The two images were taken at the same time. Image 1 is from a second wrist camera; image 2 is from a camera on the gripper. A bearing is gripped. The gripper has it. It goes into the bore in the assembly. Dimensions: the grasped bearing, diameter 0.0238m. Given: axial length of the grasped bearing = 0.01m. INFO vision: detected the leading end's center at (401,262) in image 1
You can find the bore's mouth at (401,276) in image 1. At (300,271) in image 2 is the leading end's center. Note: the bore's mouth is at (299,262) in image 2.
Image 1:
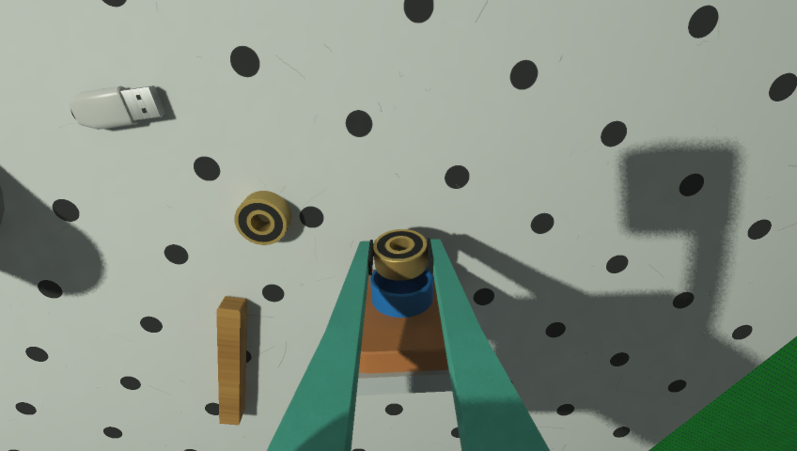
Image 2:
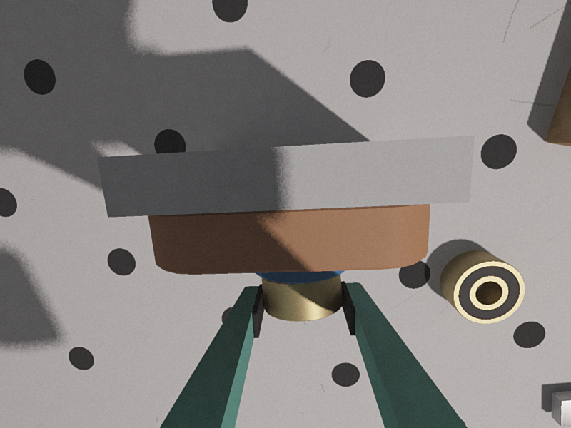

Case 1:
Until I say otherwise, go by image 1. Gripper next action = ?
Swing the bearing's rear end 2° to the right and 7° further from the camera, pivoting on its leading end. Move the bearing 4.4 mm nearer to the camera. Then guide it straight in.
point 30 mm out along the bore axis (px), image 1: (400,215)
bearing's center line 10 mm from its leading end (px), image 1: (399,244)
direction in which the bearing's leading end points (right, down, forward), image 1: [0.06, 0.83, 0.56]
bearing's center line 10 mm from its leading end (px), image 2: (303,303)
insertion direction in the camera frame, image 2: [-0.06, -0.98, -0.21]
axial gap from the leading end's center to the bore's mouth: 4.7 mm
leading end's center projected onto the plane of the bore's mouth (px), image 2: (299,257)
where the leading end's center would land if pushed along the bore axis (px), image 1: (401,271)
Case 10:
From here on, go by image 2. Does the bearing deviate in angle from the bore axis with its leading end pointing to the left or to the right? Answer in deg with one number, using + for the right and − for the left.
-2
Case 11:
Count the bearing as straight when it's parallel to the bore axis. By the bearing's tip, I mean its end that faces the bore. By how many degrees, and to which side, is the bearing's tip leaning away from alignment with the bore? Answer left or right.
2 degrees, left
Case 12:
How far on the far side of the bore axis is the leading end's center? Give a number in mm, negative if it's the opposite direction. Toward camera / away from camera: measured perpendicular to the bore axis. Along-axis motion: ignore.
4.4
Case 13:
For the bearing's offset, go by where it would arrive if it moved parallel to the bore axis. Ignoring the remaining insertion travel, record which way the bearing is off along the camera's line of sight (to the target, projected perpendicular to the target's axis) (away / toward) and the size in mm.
Away, 4.4 mm
